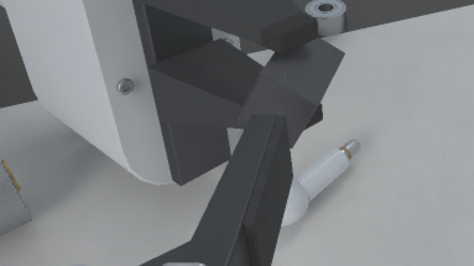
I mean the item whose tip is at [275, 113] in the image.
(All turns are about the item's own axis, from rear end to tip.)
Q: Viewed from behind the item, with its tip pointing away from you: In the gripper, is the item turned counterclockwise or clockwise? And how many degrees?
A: 29 deg counterclockwise
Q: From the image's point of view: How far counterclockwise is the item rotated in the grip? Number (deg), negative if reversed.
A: -29
